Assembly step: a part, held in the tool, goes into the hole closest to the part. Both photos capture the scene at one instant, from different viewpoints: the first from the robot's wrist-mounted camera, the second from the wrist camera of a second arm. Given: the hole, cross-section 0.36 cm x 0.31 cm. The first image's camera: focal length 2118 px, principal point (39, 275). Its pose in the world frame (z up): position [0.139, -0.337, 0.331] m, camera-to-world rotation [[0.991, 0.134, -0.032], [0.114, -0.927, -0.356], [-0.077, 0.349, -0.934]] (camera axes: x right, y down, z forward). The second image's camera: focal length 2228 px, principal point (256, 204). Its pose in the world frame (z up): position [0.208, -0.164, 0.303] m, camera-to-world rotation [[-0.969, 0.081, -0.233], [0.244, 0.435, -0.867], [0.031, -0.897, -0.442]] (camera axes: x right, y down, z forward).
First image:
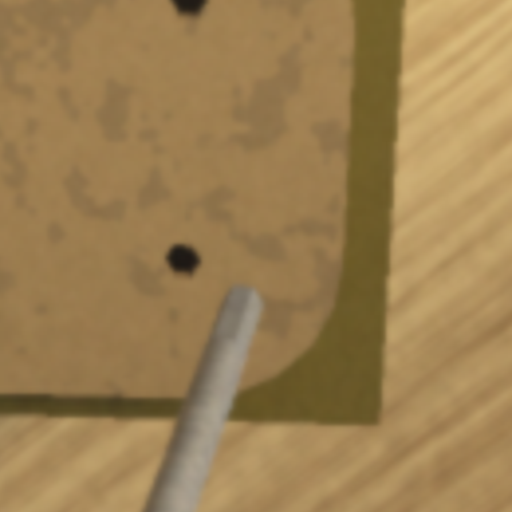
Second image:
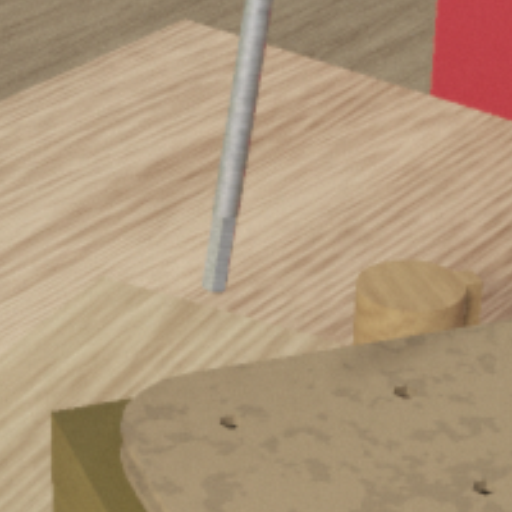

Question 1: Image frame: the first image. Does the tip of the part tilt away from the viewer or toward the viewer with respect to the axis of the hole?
toward
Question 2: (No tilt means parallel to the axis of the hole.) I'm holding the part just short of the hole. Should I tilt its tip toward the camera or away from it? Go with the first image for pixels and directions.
Away from the camera.
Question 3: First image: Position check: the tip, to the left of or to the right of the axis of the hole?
right
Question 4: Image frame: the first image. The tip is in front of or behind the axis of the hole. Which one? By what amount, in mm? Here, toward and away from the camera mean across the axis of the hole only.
in front, 5 mm
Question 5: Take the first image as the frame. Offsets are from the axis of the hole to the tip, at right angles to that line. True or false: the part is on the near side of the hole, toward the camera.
True
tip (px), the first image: (243, 301)
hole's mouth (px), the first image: (182, 261)
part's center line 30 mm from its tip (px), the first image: (177, 487)
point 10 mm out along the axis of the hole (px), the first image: (180, 300)
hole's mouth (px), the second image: (232, 422)
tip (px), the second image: (213, 288)
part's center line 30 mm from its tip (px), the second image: (250, 54)
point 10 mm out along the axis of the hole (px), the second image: (234, 355)
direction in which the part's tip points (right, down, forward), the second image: [-0.15, 0.93, 0.32]
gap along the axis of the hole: 23 mm
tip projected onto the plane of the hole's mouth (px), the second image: (209, 448)
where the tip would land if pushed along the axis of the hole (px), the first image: (239, 208)
